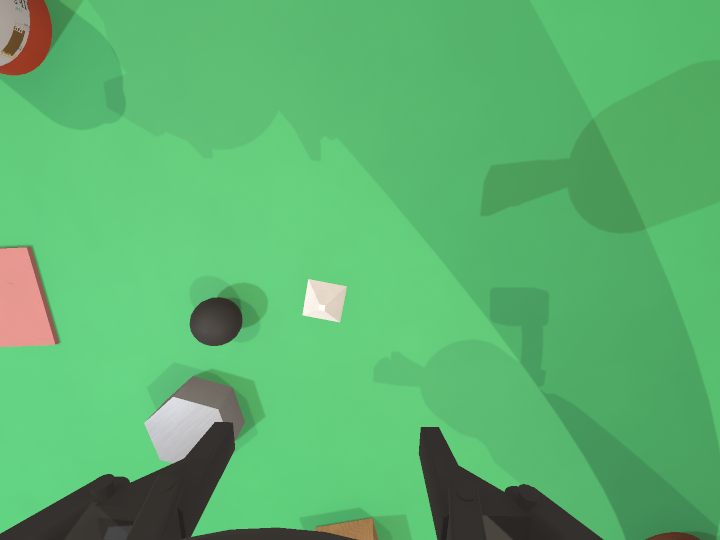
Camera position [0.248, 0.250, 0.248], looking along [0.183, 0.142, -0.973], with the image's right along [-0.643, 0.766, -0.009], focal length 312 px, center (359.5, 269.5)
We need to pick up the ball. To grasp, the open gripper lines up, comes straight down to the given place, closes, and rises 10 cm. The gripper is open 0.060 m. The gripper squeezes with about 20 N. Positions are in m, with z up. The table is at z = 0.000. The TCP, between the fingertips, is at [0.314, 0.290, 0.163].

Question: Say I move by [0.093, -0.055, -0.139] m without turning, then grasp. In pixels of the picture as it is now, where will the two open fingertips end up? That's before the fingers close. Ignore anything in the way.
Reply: [180, 341] and [256, 343]

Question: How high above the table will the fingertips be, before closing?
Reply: 0.023 m

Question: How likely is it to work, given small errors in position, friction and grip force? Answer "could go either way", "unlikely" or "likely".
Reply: unlikely
